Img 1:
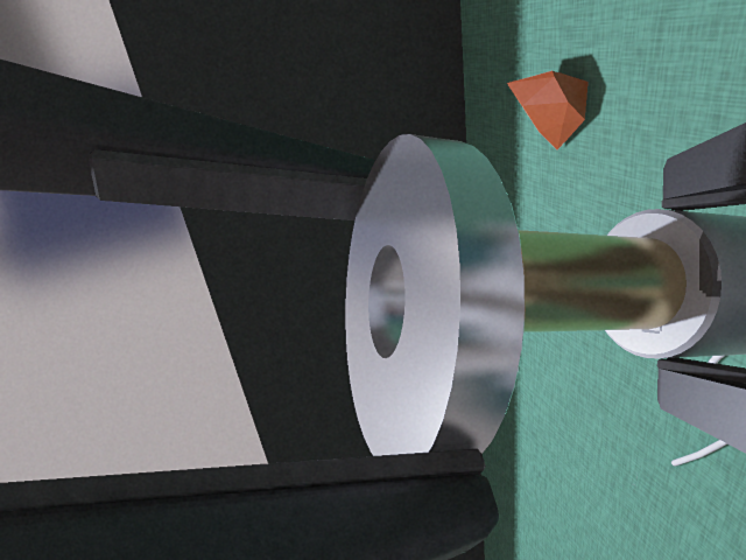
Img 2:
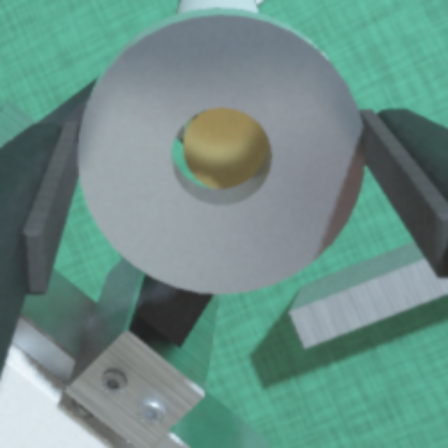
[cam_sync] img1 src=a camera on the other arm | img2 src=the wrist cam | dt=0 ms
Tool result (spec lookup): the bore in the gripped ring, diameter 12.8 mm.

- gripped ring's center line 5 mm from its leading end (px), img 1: (393, 301)

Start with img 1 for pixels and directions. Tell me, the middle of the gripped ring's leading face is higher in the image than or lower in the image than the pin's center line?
lower

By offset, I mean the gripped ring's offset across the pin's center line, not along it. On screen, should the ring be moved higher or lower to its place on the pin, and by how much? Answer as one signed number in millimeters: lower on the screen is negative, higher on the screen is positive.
+2.7 mm
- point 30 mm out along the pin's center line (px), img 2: (233, 232)
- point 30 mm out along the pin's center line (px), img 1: (220, 275)
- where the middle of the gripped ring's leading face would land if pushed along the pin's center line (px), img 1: (479, 302)
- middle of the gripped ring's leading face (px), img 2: (219, 142)
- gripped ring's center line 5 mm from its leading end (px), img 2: (221, 154)
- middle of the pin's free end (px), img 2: (227, 148)
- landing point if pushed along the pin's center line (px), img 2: (218, 129)
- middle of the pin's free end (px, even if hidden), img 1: (485, 280)

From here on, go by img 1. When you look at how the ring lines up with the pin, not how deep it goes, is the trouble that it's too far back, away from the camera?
Yes
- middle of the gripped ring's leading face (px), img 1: (433, 302)
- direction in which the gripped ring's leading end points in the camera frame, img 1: [0.95, 0.04, 0.29]

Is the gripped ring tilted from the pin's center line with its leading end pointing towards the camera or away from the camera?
towards

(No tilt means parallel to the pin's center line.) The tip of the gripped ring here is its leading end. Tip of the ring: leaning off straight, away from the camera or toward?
Toward
